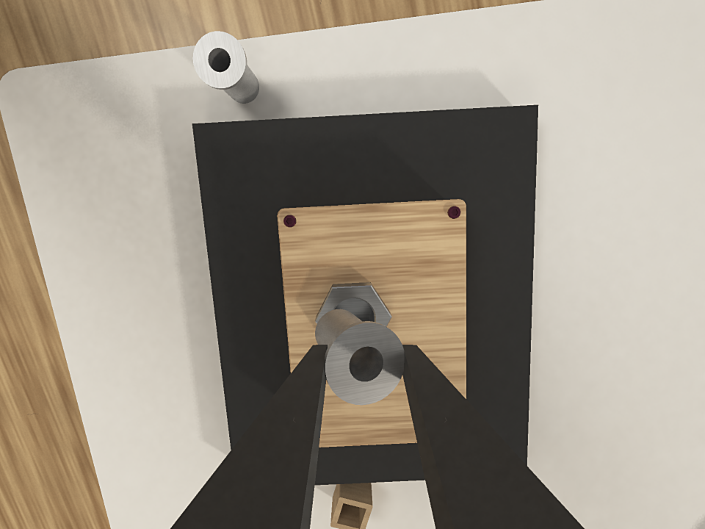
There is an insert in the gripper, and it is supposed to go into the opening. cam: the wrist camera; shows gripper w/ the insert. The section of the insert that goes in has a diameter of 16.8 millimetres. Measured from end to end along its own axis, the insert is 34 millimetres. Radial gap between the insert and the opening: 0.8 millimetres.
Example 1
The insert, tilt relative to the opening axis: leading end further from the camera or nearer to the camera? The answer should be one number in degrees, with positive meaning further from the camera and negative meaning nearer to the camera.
5.7
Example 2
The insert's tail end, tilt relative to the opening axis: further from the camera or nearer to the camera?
Nearer
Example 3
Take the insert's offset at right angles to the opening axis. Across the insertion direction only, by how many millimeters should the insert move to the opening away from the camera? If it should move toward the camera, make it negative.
+2.9 mm
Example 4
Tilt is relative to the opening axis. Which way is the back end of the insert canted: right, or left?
It's canted right.
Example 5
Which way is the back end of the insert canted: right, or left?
It's canted right.
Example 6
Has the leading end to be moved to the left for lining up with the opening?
No
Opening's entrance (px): (353, 319)
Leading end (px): (338, 332)
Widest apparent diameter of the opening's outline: 43 px
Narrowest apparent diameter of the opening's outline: 41 px
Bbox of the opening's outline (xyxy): [332, 298, 374, 339]
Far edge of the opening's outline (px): (352, 339)
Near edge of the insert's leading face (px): (338, 309)
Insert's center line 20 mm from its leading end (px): (352, 348)
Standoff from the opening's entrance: 24.4 mm
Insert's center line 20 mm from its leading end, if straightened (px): (335, 355)
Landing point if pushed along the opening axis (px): (340, 312)
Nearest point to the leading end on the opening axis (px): (353, 340)
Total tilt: 16.3°
